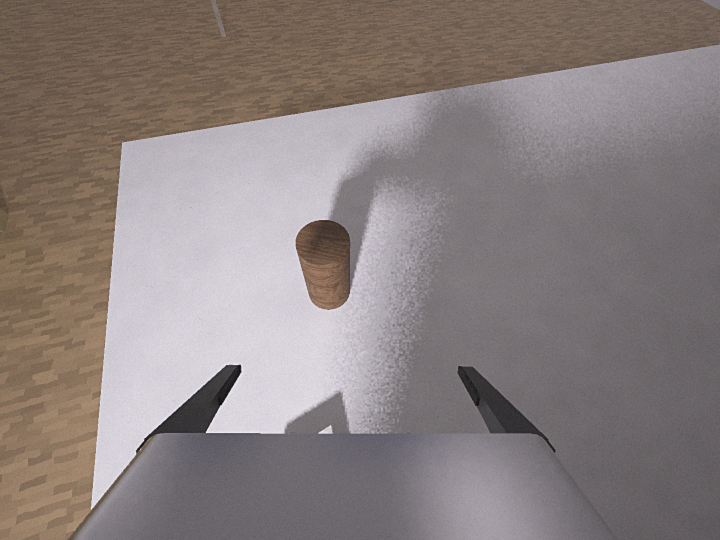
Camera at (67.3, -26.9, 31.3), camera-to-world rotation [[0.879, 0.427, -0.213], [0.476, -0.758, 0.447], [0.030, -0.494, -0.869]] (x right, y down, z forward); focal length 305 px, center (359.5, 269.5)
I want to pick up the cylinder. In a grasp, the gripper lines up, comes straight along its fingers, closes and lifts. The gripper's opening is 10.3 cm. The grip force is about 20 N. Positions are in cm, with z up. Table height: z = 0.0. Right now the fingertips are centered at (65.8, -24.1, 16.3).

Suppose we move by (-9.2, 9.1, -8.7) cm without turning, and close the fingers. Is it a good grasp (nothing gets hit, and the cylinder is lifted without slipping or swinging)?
Yes

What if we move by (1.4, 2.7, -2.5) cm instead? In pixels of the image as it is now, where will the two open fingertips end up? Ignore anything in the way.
(305, 346) and (483, 348)

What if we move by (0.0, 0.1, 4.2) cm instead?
(206, 340) and (494, 342)
